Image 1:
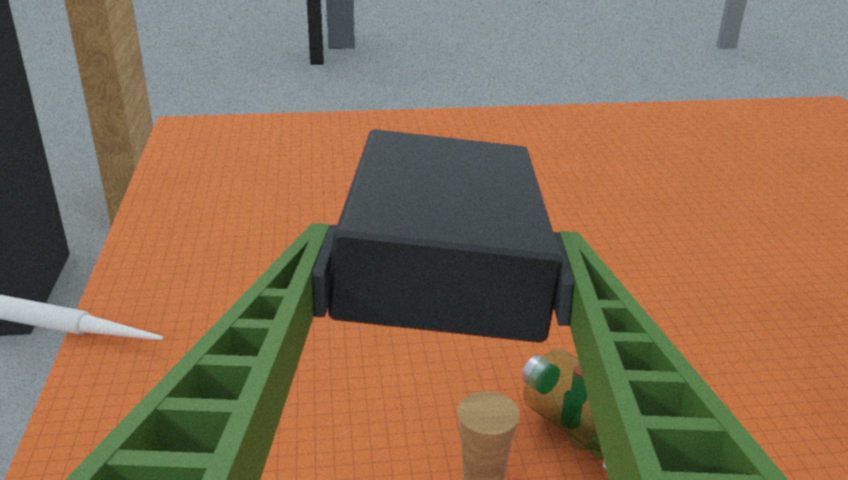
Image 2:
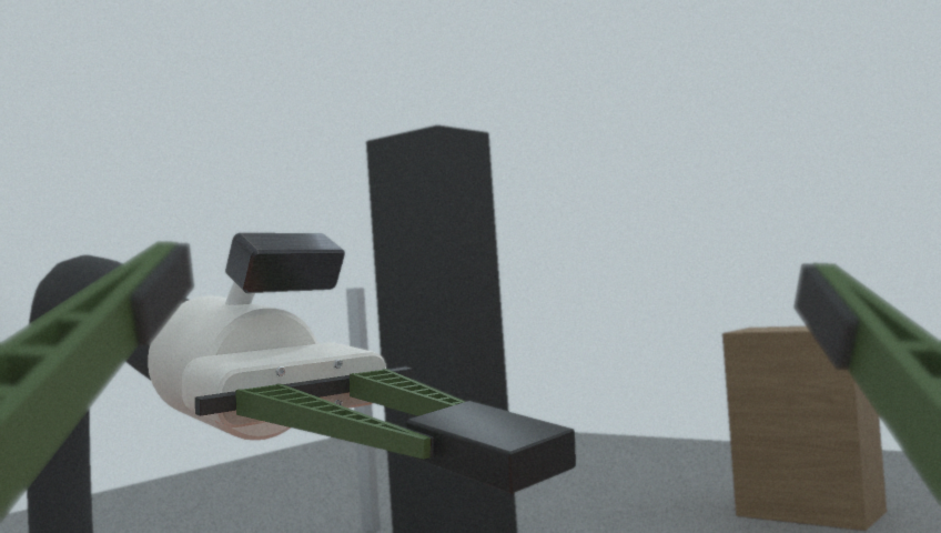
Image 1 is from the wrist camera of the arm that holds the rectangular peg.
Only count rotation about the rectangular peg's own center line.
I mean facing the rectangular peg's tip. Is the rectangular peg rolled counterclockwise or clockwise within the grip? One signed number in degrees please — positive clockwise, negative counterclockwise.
-5

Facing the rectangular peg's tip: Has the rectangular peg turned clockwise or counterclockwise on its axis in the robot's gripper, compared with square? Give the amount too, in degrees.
5 degrees counterclockwise

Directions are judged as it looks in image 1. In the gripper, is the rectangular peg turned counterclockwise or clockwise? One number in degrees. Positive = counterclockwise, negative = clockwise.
-5
